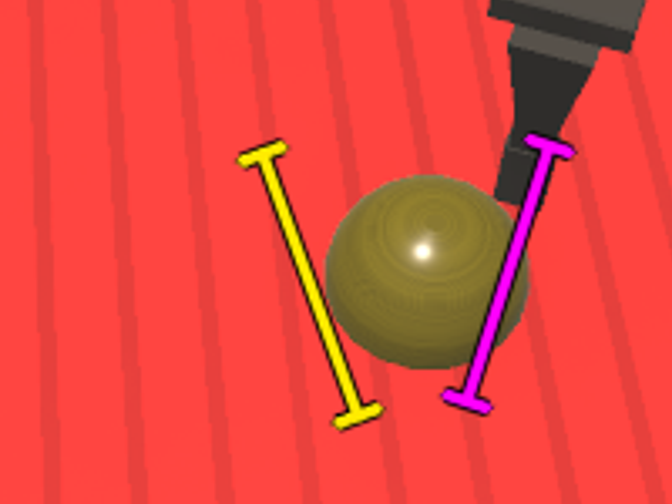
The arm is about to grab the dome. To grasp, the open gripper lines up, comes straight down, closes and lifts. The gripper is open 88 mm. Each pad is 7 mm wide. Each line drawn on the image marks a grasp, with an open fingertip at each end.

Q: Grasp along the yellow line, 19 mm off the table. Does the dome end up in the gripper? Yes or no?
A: No
